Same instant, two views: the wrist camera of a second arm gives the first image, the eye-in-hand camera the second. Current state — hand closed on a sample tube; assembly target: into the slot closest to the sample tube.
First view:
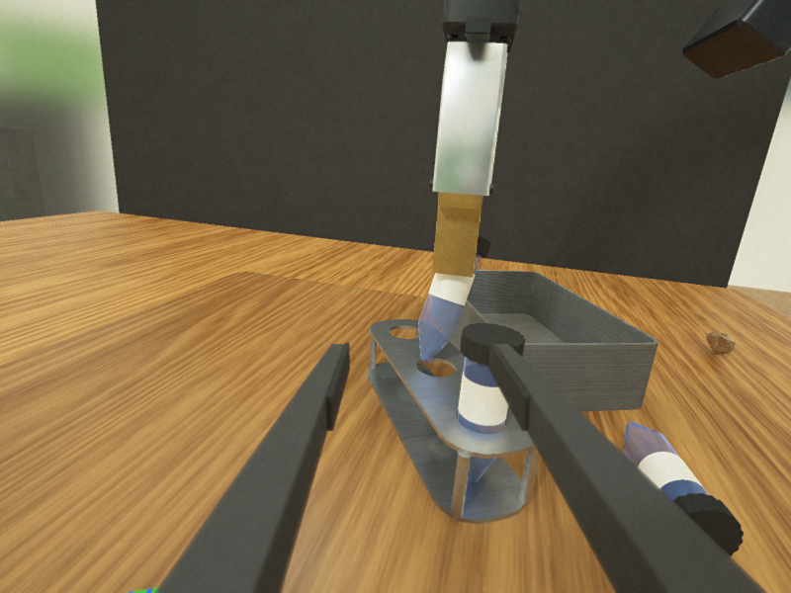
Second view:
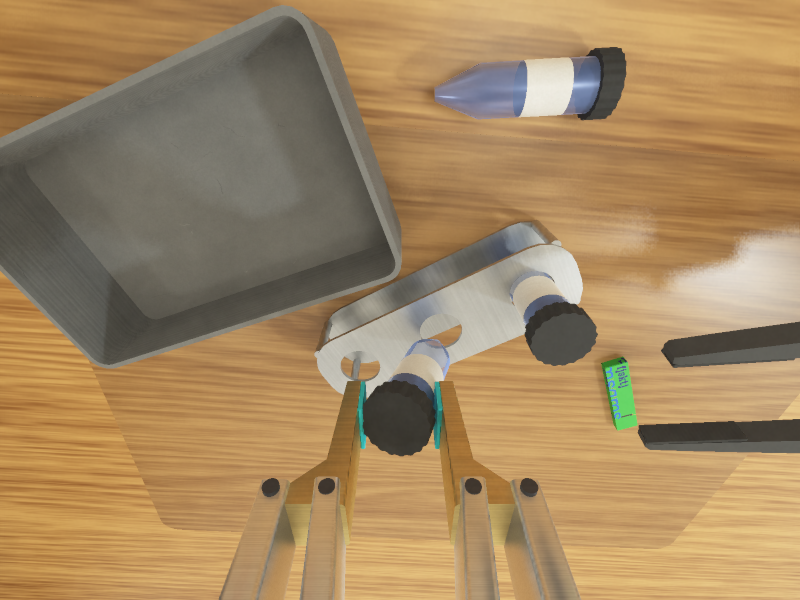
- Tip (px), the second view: (436, 343)
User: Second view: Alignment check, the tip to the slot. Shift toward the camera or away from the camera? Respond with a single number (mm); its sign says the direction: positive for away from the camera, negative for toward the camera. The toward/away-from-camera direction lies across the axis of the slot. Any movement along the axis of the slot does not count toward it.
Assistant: -6.0
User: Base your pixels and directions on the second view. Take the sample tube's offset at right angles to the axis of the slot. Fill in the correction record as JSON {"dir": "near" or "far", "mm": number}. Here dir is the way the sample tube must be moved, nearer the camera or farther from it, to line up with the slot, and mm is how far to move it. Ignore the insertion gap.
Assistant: {"dir": "near", "mm": 6.0}
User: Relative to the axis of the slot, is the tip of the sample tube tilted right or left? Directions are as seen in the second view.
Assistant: Right
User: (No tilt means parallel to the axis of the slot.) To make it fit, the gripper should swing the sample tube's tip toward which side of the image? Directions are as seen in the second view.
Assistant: Left
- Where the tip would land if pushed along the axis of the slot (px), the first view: (424, 363)
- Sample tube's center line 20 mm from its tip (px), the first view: (437, 325)
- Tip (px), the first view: (425, 360)
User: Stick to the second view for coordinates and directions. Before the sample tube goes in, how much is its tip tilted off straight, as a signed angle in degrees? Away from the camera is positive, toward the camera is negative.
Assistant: +16°
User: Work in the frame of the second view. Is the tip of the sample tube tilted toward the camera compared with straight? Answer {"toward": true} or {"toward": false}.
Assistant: {"toward": false}
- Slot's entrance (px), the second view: (441, 331)
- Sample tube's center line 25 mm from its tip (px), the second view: (425, 365)
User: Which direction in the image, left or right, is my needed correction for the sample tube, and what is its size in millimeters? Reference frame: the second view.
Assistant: Right, 3.3 mm
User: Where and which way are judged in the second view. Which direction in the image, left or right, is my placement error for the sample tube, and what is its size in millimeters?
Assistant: Left, 3.3 mm
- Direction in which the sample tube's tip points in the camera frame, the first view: [-0.32, 0.95, 0.03]
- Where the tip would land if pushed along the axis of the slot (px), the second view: (435, 341)
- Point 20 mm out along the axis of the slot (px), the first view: (440, 332)
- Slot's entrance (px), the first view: (436, 367)
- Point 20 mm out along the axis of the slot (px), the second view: (445, 356)
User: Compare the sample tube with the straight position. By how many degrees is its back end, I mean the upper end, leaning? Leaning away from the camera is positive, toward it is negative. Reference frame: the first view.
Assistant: +16°
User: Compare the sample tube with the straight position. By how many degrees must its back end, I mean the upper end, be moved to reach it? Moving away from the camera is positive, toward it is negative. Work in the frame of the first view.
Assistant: -16°
